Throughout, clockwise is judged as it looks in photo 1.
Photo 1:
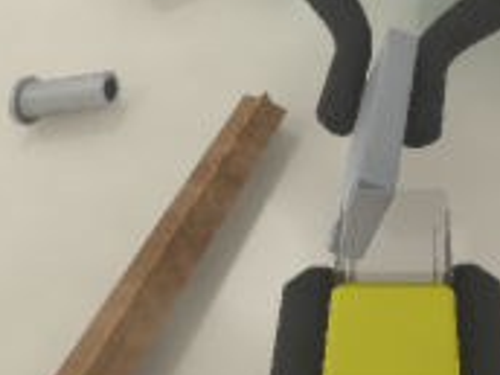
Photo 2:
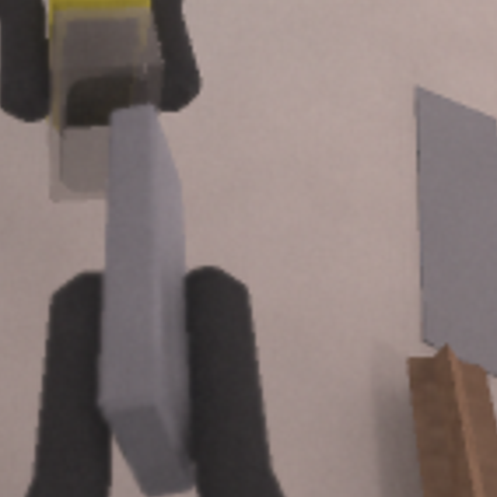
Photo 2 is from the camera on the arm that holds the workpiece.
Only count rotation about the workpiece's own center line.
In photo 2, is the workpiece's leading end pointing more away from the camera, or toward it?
away

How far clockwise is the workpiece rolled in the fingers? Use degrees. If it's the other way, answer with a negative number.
13

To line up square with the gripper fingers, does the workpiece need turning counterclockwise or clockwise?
counterclockwise
